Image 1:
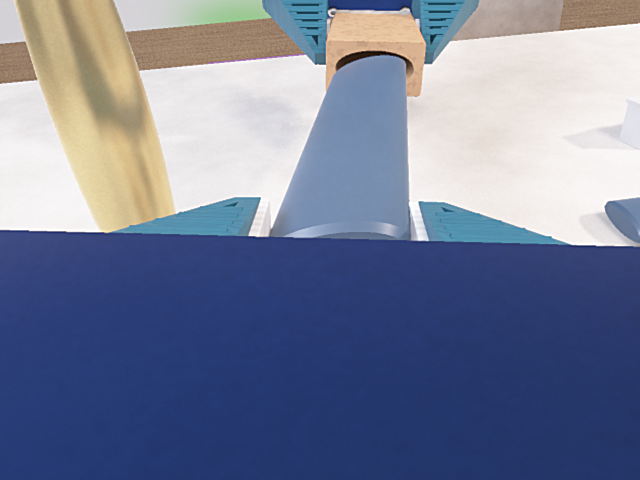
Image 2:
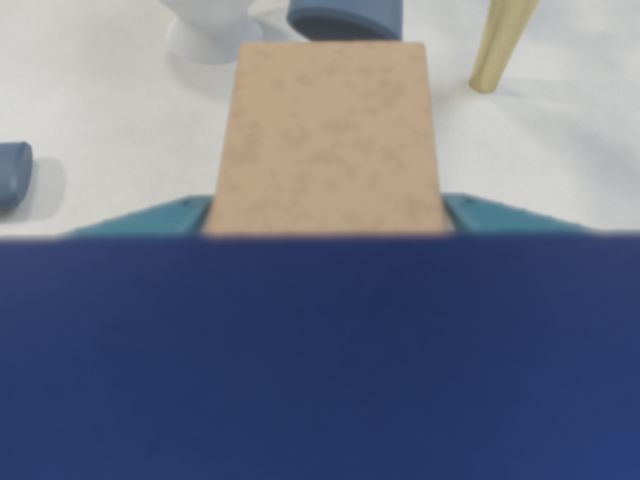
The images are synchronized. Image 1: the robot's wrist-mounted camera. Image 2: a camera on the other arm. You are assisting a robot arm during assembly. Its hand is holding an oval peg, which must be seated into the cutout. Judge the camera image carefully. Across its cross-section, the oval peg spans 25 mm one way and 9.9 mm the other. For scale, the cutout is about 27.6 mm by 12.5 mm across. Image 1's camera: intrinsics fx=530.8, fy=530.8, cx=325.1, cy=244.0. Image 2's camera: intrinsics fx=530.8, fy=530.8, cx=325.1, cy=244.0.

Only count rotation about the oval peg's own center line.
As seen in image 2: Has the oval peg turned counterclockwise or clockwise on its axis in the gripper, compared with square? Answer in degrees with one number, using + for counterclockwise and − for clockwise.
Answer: -15.5
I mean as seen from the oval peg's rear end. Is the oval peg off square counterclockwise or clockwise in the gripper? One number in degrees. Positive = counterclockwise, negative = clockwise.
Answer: 15.5
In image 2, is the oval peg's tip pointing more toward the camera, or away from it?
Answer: toward
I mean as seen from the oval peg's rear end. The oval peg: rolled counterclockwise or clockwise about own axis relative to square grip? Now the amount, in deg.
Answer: counterclockwise, 15.5°
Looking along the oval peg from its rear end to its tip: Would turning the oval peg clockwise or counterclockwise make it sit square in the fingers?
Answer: clockwise
